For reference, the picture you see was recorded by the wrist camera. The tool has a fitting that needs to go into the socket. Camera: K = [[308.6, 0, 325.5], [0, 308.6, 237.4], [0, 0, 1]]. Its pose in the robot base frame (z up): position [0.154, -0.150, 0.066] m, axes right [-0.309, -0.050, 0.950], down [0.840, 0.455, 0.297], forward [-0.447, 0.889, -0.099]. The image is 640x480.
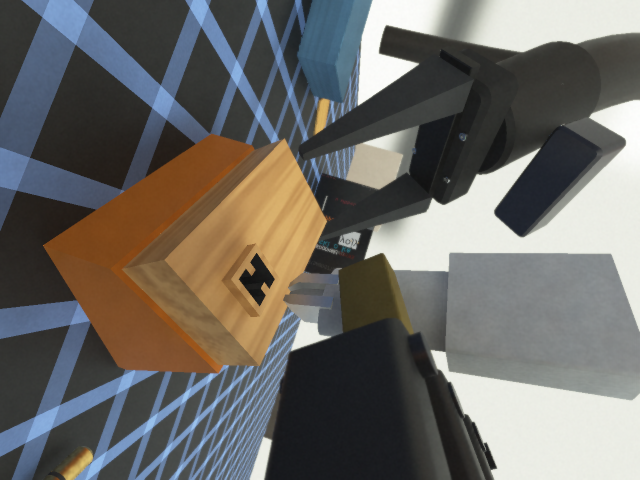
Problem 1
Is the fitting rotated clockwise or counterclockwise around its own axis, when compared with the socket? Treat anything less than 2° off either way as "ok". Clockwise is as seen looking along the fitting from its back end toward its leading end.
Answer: Counterclockwise
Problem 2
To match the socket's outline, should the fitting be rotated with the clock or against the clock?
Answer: with
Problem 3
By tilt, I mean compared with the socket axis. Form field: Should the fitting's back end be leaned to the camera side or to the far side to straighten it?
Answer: The back end should be leaned 2.8° to the camera side.
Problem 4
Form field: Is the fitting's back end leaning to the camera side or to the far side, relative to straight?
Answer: The back end leans 2.8° to the far side.
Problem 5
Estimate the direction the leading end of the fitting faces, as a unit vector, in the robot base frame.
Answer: [0.10, 0.43, -0.90]
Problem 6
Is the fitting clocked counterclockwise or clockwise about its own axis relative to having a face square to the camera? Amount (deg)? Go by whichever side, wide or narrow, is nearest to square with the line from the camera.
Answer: 29.4° clockwise
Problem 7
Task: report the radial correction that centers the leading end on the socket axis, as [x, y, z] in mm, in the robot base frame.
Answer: [-3.1, -4.3, -3.6]
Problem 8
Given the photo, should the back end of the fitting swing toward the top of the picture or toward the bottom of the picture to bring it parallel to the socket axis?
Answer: Up
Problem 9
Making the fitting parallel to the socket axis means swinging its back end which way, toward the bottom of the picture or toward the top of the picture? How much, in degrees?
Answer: 8.8° up
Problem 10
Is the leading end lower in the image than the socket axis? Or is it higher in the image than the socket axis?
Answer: Lower
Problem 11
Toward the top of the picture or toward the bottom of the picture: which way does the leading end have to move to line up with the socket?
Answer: Up
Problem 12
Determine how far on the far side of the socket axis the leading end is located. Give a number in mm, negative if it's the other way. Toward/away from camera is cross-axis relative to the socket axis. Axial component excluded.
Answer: 3.3
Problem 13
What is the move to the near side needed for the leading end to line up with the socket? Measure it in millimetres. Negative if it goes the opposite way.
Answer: 3.3
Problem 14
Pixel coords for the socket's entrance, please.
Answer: (258, 279)
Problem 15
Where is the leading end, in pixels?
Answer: (290, 296)
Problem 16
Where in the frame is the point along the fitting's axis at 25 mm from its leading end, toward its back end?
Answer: (386, 304)
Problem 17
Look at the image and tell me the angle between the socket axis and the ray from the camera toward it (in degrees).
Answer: 49.4
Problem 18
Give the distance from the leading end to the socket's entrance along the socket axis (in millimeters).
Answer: 7.4
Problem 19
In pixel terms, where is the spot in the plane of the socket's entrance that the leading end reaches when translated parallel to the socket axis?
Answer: (268, 299)
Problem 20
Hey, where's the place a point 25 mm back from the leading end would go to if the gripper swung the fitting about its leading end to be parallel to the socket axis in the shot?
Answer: (383, 287)
